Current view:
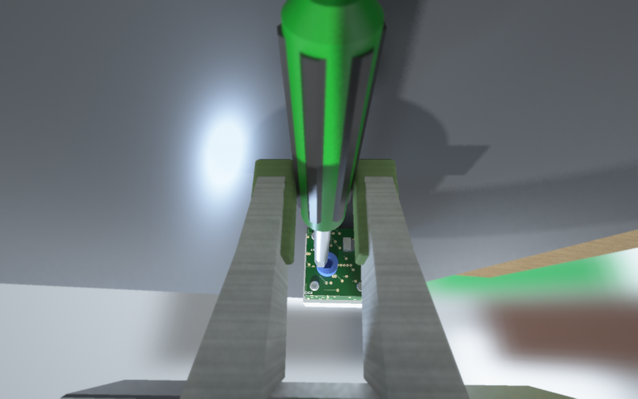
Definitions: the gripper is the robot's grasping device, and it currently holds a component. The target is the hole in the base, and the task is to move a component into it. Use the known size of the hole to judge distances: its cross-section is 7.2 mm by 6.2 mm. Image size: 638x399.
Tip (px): (320, 261)
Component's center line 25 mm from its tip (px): (321, 244)
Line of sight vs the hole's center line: 12°
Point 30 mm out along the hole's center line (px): (327, 248)

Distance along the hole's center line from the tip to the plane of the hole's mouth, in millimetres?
Can't tell exactly from nearly end-on: roughly 10 to 28 mm. A side view would settle it.
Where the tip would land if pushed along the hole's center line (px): (321, 269)
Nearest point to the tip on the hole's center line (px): (327, 254)
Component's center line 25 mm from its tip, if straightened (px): (320, 248)

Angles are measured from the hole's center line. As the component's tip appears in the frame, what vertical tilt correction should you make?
Tip tilted up

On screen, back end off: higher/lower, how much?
Higher, 5°

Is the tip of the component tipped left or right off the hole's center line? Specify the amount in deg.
1° left

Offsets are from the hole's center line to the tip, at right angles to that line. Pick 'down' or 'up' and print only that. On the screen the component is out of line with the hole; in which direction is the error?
down

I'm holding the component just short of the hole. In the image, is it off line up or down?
down

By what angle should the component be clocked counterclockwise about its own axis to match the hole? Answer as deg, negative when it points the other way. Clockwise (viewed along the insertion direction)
-1

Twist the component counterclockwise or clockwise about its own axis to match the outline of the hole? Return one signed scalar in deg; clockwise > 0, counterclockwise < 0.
1

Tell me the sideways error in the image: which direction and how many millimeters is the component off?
Left, 3.3 mm
